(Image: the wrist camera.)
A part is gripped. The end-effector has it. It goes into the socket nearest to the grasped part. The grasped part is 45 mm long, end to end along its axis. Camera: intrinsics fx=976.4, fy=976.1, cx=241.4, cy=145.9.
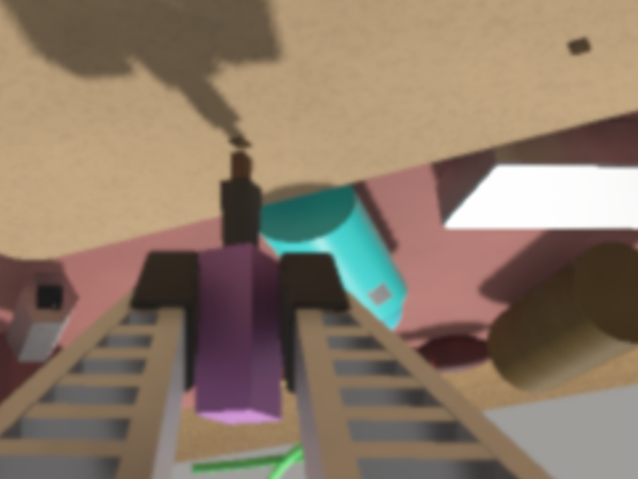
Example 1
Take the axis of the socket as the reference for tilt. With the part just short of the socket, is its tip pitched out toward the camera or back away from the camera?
Out toward the camera
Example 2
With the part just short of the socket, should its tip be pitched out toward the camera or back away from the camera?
Back away from the camera
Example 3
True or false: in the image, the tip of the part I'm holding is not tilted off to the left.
True
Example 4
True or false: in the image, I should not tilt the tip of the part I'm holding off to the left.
False
